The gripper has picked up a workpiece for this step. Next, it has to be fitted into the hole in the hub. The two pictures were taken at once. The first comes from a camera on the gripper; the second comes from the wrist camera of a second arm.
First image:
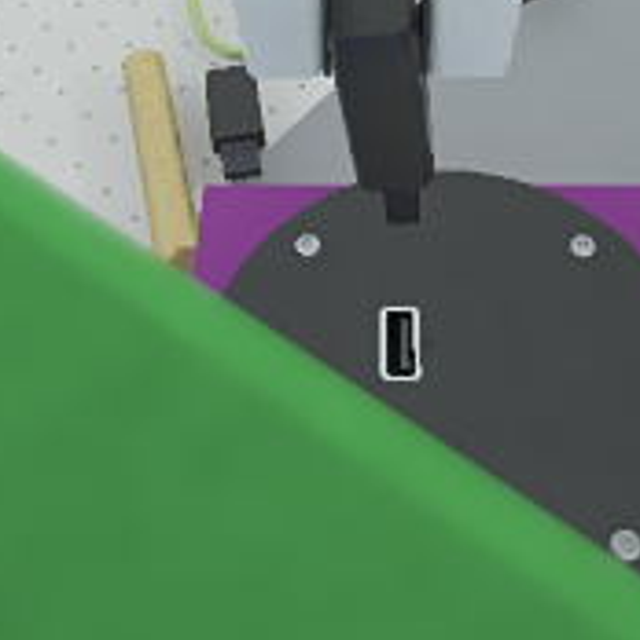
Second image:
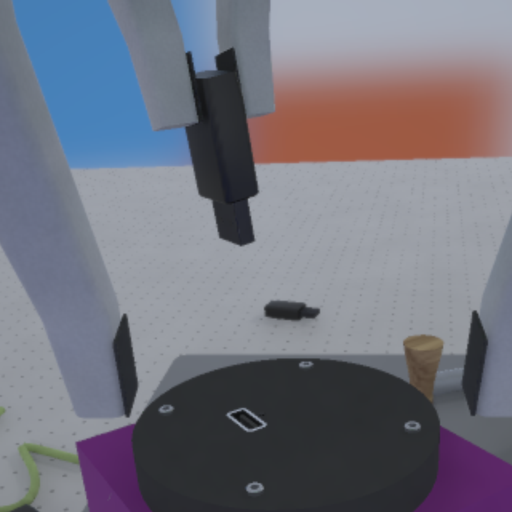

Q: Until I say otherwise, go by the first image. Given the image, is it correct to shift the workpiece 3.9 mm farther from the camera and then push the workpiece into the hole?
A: Not yet. Swing the workpiece's top 6 degrees right, pivoting on its tip. Then make that move, and slide it straight in.
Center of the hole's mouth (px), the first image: (400, 342)
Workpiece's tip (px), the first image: (403, 188)
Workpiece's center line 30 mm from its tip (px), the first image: (379, 50)
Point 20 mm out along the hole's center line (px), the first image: (401, 288)
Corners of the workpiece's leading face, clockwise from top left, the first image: (386, 155), (417, 153), (420, 224), (388, 226)
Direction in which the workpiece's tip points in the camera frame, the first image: [0.15, 0.66, 0.73]
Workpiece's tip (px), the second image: (236, 240)
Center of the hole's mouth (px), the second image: (246, 419)
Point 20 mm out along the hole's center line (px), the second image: (241, 359)
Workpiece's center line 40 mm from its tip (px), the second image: (207, 79)
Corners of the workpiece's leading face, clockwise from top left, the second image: (218, 238), (233, 233), (255, 241), (241, 246)
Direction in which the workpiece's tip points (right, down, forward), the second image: [0.16, 0.86, 0.48]
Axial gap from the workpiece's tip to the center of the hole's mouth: 56.1 mm
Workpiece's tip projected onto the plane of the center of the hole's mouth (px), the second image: (251, 425)
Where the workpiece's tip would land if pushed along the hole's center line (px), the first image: (398, 363)
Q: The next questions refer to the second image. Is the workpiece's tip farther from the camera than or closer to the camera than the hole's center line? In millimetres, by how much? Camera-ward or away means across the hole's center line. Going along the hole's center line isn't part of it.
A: Closer, 3.6 mm
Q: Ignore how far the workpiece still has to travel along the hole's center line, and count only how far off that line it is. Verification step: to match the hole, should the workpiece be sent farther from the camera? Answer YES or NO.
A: YES
